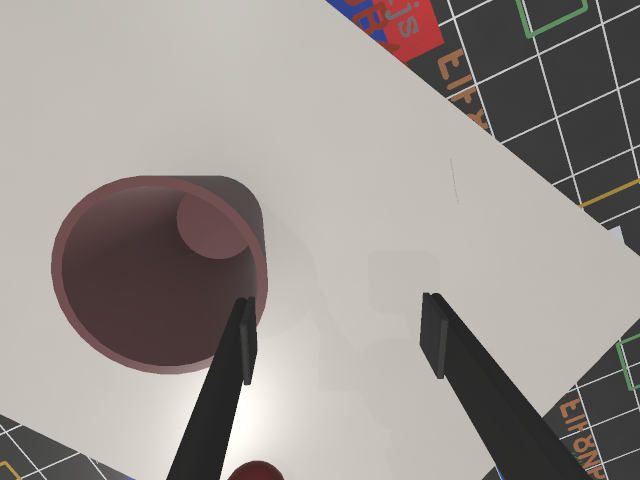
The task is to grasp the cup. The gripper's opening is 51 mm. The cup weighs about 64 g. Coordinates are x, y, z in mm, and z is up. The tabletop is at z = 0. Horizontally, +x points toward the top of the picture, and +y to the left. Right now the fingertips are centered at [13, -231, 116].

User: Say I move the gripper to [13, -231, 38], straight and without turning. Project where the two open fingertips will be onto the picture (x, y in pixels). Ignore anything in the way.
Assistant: [274, 249] and [376, 247]

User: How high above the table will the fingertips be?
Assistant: 38 mm

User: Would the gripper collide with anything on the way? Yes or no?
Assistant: Yes
